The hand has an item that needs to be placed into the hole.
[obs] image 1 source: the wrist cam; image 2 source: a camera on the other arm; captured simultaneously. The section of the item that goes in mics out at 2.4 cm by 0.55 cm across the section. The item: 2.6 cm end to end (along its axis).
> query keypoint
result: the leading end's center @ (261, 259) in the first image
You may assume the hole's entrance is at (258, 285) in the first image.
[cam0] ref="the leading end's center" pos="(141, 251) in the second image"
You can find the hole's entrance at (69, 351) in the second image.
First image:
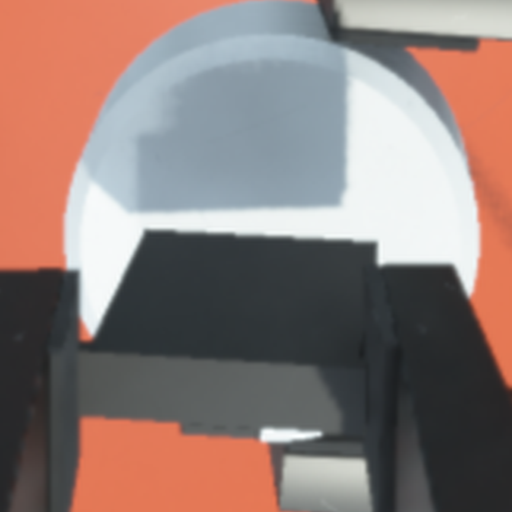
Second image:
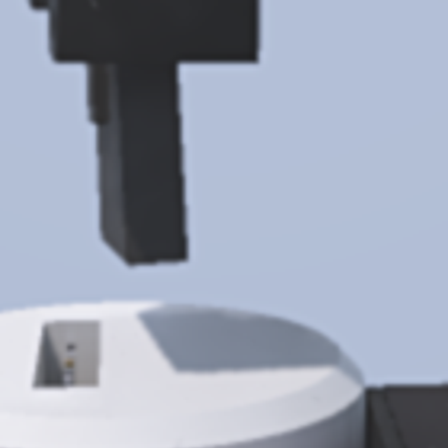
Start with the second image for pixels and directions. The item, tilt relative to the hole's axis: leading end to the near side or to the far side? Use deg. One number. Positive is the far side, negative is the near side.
-5
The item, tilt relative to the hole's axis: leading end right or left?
Right
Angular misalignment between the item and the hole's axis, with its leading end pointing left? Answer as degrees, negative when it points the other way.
-2
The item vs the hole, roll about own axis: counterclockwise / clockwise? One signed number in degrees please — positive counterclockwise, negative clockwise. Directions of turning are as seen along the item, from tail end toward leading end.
+6
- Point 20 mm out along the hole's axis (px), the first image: (247, 377)
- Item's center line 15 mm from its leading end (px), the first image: (238, 332)
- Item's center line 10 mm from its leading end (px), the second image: (136, 140)
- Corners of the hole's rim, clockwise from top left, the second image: (43, 321), (101, 319), (99, 387), (31, 388)
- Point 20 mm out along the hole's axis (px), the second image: (69, 127)
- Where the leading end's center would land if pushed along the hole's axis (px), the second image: (142, 350)
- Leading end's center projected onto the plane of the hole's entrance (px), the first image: (265, 224)
